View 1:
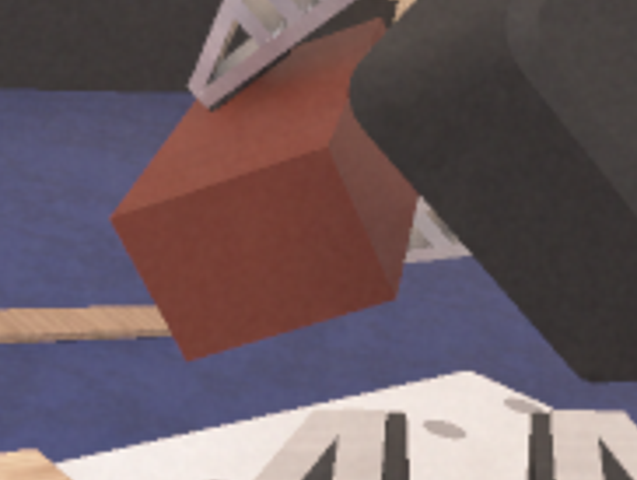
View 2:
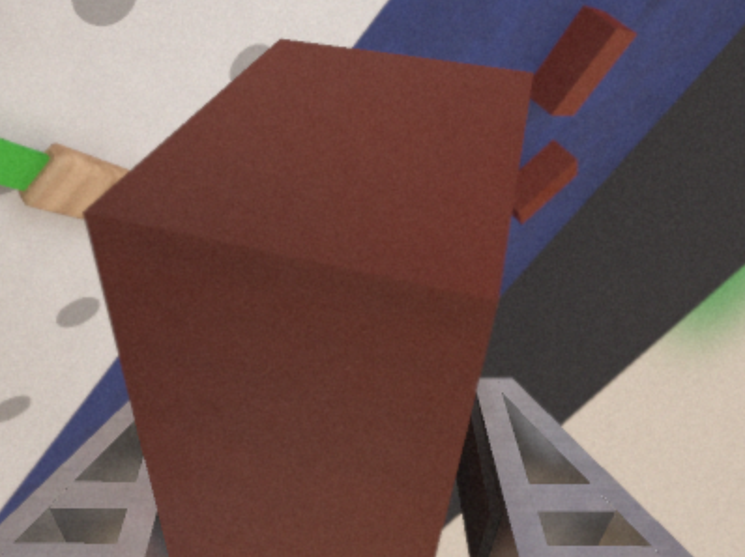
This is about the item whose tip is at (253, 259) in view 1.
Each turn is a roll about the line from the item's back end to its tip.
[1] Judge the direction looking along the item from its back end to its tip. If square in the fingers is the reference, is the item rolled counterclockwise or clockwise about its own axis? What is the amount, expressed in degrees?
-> 17 degrees counterclockwise

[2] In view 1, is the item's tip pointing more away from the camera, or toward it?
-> Toward
